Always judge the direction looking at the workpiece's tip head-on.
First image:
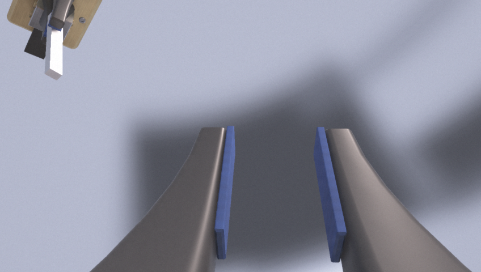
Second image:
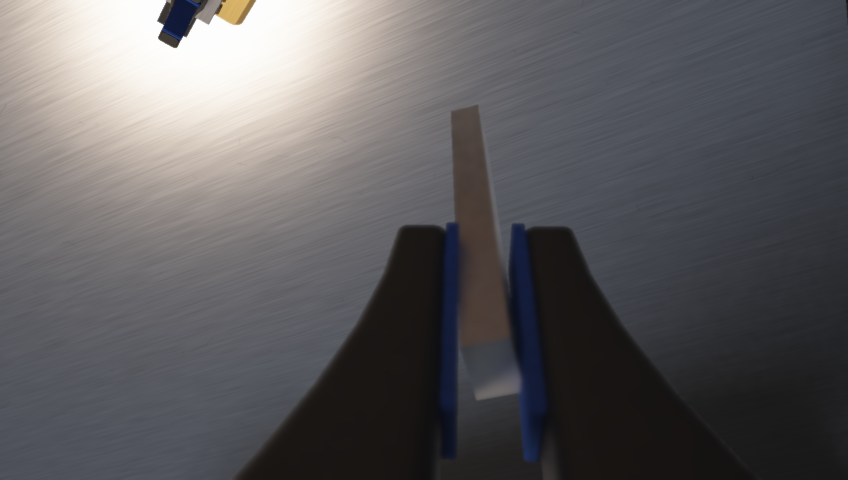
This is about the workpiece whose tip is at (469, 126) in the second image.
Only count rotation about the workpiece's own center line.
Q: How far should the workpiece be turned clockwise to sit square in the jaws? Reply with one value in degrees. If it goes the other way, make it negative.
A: -14
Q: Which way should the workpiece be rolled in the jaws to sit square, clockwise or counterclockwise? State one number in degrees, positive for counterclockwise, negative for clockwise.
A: +14
